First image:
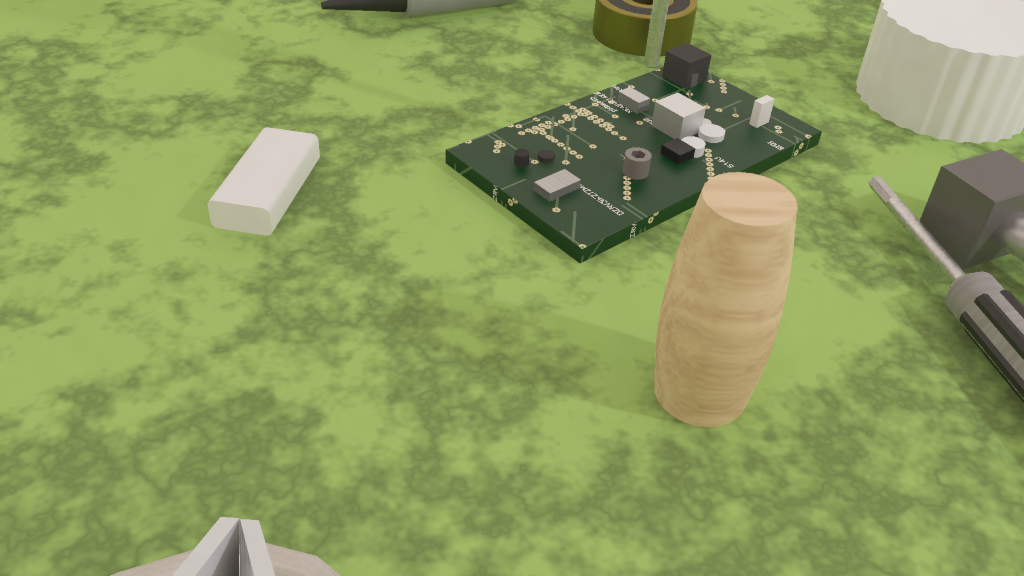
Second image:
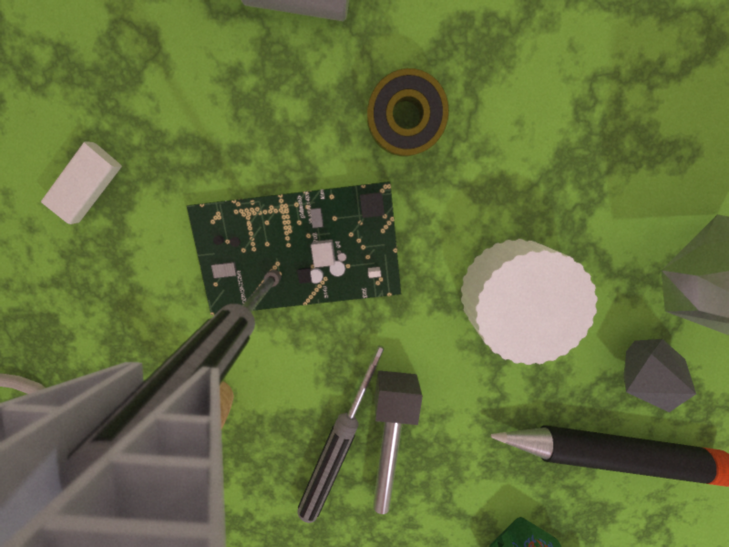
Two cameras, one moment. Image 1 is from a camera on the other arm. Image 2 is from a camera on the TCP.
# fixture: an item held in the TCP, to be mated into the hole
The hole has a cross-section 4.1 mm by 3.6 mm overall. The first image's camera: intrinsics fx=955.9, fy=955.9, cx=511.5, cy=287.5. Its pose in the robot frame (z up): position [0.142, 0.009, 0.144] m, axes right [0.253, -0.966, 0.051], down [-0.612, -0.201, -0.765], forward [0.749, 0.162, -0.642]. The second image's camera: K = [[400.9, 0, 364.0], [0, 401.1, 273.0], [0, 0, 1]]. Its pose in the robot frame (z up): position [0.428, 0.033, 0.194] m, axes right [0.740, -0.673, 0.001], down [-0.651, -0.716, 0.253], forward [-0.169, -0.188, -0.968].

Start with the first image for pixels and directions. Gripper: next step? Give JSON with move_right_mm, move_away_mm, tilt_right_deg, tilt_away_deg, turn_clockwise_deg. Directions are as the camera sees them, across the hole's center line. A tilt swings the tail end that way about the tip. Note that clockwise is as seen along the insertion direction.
{"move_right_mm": 0.4, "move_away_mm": -7.2, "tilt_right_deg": 0, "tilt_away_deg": 0, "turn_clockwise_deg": -11}
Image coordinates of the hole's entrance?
(638, 154)
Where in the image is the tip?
(651, 65)
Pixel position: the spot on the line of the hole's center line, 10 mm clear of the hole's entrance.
(643, 121)
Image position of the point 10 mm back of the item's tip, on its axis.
(656, 28)
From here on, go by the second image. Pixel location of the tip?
(269, 281)
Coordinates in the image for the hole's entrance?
(271, 279)
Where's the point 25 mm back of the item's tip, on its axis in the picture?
(254, 300)
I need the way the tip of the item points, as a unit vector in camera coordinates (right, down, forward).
[0.00, -0.25, 0.97]
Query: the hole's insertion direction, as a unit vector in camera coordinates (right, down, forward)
[0.00, -0.25, 0.97]
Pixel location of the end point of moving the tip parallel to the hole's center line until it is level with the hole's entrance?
(280, 268)
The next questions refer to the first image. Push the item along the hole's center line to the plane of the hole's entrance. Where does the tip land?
(639, 140)
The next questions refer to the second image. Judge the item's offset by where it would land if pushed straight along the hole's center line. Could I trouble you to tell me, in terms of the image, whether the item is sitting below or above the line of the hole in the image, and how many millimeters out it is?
Above, 5 mm
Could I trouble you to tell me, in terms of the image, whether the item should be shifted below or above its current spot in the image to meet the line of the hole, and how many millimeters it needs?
Below, 5 mm
